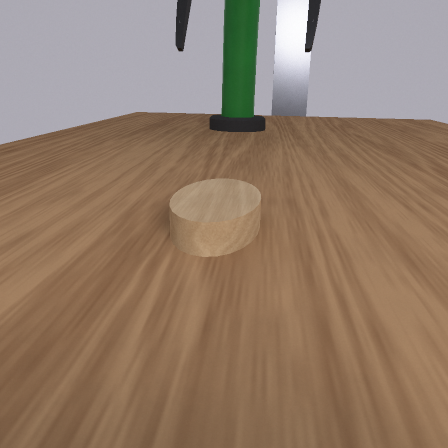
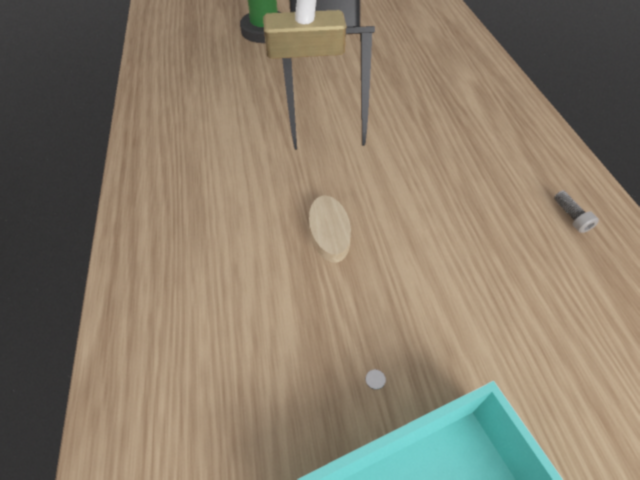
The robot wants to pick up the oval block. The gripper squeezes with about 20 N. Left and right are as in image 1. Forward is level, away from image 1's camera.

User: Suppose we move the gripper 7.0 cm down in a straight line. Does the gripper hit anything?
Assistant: No
